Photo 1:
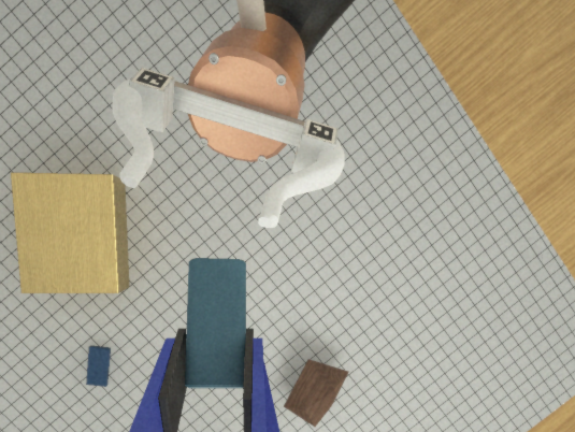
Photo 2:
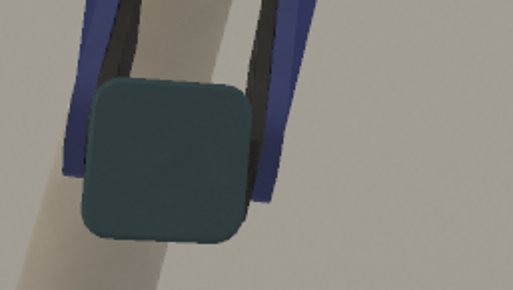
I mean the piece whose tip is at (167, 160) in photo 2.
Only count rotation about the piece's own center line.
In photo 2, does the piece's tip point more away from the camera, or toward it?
toward
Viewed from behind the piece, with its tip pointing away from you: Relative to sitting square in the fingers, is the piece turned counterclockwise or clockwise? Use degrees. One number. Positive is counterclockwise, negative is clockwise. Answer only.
-4
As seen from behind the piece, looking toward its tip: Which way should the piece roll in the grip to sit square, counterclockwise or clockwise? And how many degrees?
counterclockwise, 4°
